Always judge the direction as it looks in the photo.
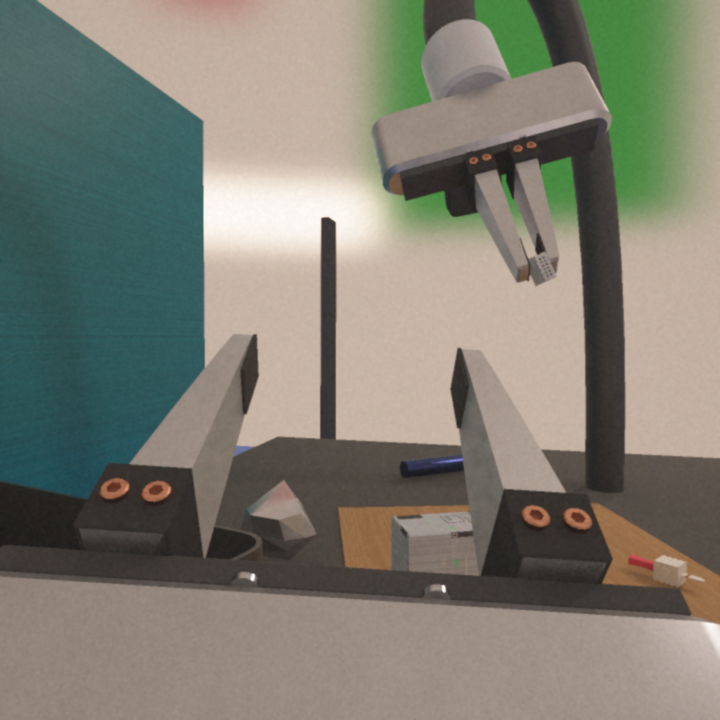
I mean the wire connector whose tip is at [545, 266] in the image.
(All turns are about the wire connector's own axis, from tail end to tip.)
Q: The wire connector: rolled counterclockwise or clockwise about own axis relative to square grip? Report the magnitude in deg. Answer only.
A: counterclockwise, 11°
